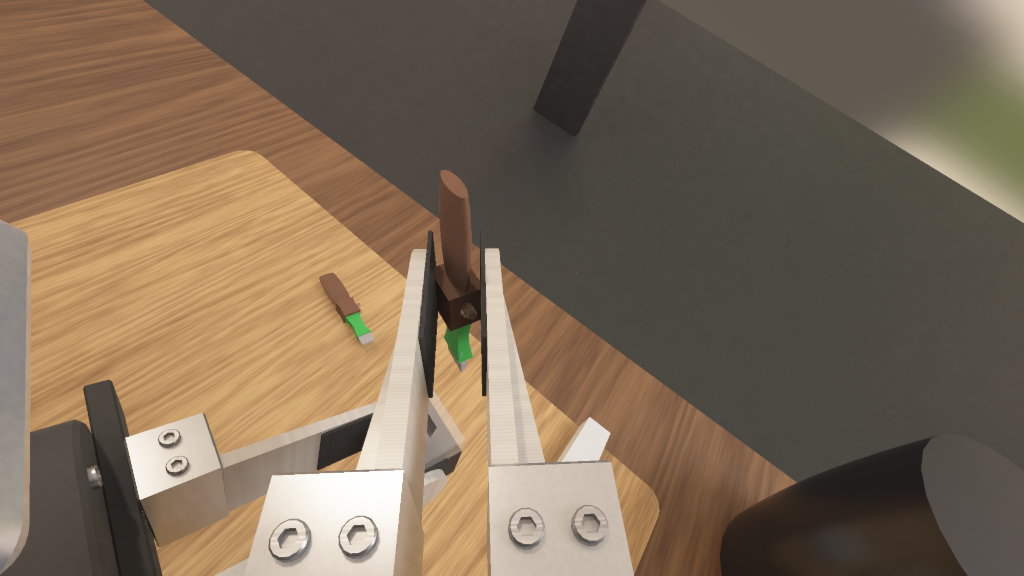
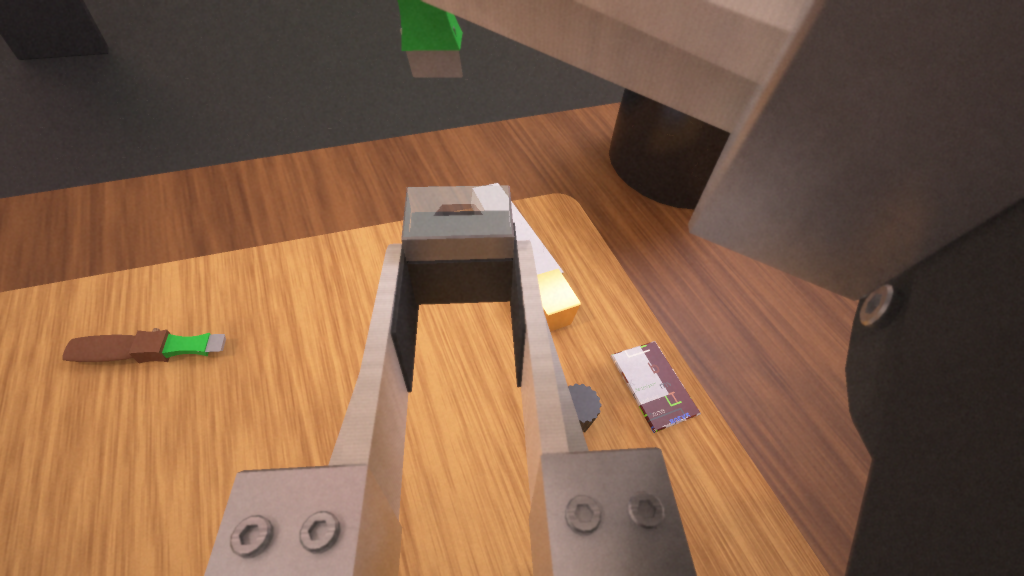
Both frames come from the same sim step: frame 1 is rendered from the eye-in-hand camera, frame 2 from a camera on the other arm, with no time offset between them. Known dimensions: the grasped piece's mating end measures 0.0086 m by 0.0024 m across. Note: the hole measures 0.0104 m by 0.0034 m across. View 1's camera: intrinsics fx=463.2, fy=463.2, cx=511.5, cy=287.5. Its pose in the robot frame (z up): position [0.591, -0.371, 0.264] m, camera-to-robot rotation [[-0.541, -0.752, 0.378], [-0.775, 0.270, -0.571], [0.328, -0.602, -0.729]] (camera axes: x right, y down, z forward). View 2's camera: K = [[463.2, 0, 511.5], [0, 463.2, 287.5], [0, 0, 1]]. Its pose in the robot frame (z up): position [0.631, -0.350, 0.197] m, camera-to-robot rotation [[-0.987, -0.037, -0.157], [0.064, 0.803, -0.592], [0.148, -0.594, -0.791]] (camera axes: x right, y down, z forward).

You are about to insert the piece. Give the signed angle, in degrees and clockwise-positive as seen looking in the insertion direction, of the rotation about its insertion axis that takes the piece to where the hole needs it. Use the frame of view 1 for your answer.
-6°

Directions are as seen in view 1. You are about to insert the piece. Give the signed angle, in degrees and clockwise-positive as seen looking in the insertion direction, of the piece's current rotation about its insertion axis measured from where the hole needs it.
+6°
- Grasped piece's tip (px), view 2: (438, 72)
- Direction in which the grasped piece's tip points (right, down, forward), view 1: [-0.07, 0.68, 0.73]
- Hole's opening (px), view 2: (458, 209)
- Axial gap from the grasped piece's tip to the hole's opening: 25.6 mm
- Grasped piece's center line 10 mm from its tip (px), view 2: (426, 17)
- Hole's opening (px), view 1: (426, 421)

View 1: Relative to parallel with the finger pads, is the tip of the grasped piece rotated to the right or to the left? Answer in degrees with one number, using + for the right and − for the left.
-1
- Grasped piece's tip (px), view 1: (458, 359)

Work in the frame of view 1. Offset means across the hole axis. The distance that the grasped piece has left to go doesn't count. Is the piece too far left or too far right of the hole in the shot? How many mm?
Right, 3.7 mm

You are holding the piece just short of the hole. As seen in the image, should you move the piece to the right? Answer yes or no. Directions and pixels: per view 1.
No
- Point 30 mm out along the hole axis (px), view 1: (442, 364)
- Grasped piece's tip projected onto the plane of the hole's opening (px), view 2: (450, 187)
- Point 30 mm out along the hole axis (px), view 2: (446, 69)

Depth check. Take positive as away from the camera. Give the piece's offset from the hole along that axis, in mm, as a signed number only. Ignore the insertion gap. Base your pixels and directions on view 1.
+6.2
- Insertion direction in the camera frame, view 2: [-0.03, 0.60, 0.80]
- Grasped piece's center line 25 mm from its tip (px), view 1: (456, 300)

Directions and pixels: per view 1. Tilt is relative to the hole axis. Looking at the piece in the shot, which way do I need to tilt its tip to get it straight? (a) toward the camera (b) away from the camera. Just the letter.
a

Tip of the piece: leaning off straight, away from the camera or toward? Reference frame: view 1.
Away
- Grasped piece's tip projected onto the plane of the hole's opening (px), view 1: (443, 406)

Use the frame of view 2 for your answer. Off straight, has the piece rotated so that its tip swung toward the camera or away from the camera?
Away from the camera

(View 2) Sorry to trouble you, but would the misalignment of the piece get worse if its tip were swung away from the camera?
Yes

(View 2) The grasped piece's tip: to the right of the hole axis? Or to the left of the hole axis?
Left

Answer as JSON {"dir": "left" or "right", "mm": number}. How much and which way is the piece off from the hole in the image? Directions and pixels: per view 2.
{"dir": "left", "mm": 1.3}
